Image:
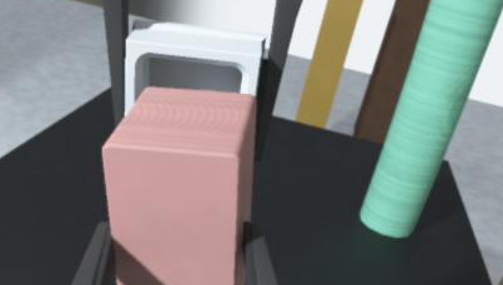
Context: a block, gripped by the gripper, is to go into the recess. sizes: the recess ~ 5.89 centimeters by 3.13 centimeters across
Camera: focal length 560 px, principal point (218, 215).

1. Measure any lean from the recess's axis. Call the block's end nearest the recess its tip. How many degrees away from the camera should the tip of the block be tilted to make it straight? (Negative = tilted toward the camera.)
4.2°
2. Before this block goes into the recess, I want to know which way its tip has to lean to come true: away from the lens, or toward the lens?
Away from the lens
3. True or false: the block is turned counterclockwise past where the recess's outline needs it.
True
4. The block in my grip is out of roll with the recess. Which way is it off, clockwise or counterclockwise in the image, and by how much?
Counterclockwise, by 4.4°.
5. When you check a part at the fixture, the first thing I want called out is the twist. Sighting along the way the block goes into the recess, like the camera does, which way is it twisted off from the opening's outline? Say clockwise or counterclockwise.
counterclockwise
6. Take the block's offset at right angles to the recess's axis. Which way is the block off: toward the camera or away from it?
Toward the camera, 5 mm.
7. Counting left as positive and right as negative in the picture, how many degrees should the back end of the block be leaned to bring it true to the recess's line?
-4.6°
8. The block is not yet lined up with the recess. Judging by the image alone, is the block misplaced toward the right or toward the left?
Toward the right
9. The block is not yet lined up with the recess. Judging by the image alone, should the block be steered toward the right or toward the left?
Toward the left
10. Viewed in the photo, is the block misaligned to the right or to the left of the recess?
Right
